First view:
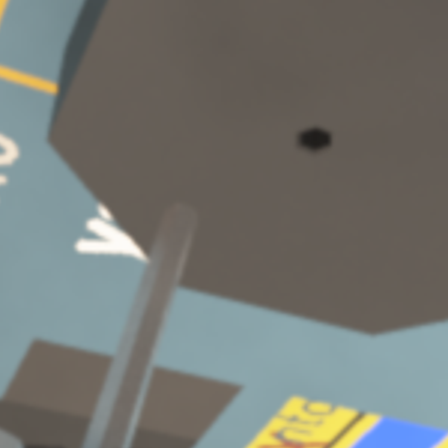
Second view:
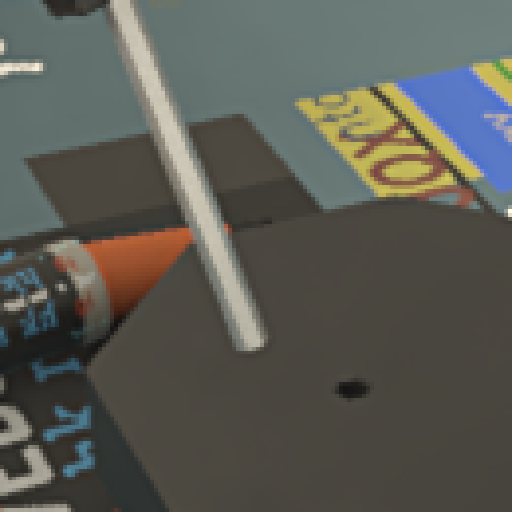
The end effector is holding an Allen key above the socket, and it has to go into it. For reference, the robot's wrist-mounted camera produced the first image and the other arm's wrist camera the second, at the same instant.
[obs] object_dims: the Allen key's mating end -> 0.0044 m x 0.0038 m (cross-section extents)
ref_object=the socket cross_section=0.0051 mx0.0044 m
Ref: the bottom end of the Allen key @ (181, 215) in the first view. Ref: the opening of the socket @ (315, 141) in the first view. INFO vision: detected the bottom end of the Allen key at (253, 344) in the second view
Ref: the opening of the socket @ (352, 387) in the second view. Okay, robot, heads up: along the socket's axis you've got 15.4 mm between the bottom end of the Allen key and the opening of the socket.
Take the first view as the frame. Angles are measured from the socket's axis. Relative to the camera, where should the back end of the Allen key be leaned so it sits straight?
Away from the camera

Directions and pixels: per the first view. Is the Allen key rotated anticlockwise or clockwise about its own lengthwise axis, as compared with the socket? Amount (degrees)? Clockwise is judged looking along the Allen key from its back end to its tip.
Hard to tell from this view: somewhere between 13° clockwise and 20° anticlockwise. I'd look again from closer, or from another side.

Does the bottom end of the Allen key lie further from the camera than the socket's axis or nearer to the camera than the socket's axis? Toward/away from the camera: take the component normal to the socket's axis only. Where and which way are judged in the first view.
nearer

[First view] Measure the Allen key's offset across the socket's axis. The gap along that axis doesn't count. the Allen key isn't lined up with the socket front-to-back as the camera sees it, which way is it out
forward, toward the camera

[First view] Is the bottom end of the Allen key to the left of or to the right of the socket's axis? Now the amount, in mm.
left, 17.1 mm

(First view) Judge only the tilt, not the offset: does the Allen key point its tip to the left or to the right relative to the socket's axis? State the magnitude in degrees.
right, 5°

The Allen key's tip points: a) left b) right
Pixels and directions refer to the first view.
b
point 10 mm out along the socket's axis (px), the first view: (314, 197)
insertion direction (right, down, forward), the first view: [-0.05, -0.80, 0.59]
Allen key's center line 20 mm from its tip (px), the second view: (201, 211)
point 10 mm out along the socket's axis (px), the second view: (351, 330)
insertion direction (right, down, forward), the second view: [-0.06, 0.84, 0.55]
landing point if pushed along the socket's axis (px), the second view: (257, 435)
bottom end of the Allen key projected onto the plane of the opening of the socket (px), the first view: (190, 126)

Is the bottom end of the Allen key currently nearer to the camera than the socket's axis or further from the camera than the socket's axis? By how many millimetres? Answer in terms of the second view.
nearer, 10.5 mm

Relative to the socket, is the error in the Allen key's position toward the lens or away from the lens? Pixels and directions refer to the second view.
Toward the lens
